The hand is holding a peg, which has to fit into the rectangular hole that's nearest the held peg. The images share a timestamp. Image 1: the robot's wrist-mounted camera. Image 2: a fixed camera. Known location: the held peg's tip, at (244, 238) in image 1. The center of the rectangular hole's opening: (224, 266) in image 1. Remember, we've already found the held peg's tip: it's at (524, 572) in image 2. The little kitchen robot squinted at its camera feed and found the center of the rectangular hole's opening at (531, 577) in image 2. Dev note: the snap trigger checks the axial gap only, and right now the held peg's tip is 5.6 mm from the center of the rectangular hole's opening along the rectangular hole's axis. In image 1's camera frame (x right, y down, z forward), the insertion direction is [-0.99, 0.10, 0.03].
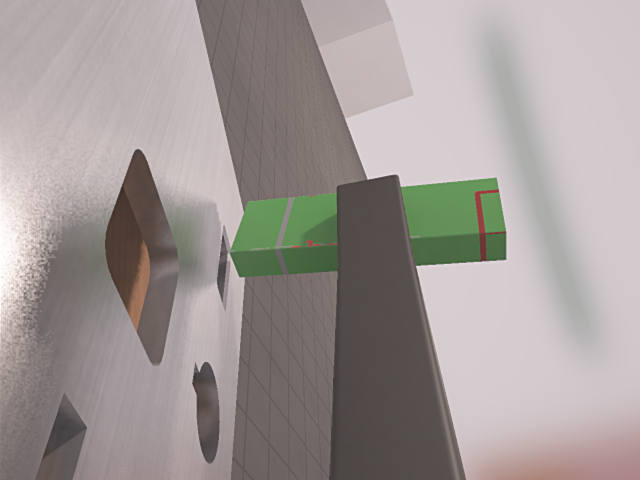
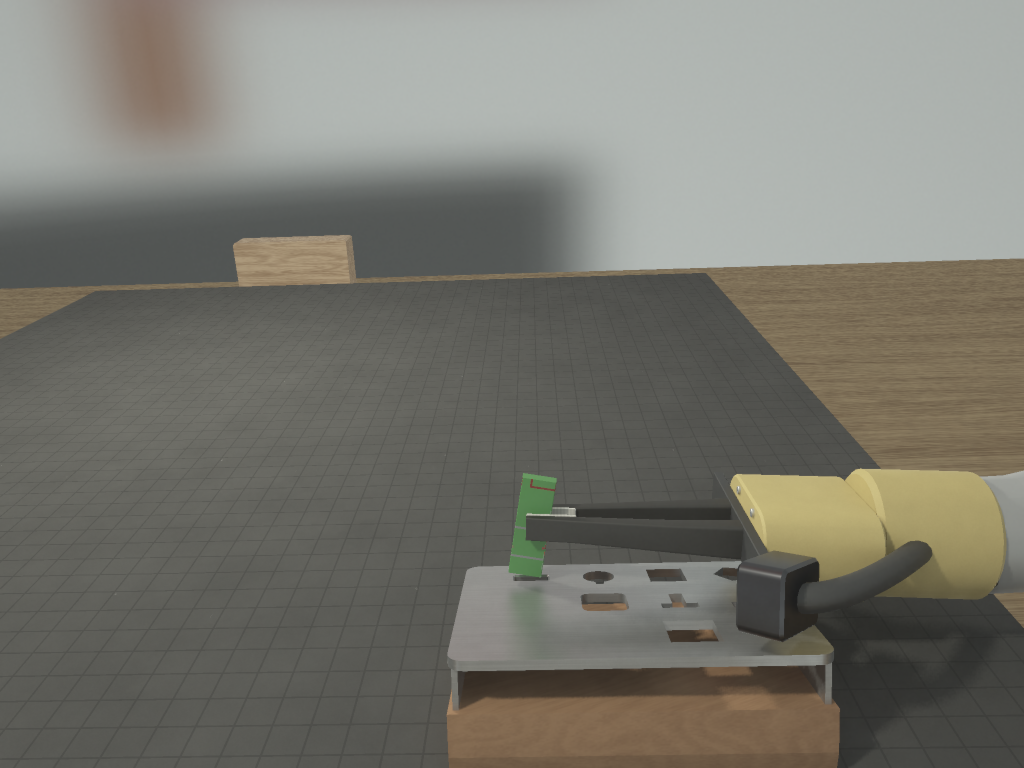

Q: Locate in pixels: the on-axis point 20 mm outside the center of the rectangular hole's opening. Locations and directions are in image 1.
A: (305, 258)
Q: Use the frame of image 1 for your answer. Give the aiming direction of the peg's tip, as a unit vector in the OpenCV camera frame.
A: [-0.97, 0.08, 0.23]
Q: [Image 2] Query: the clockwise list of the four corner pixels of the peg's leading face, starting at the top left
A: (509, 566), (541, 571), (541, 577), (508, 572)
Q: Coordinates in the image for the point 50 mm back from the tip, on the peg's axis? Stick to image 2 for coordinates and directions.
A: (537, 494)
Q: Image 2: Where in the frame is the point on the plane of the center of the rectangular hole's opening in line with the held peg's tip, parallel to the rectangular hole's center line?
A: (525, 581)
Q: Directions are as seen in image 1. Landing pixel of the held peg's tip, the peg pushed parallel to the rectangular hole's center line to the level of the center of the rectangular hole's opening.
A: (221, 240)
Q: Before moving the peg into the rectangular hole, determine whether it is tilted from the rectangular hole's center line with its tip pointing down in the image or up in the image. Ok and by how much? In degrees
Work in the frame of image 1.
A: Up, 1°
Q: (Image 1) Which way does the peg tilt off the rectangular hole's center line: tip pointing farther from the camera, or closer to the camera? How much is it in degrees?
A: Farther, 12°
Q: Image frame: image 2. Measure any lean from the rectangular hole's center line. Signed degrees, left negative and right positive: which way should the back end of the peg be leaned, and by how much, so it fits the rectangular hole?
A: -10°
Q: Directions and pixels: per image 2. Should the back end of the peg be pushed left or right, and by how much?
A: Left, 10°
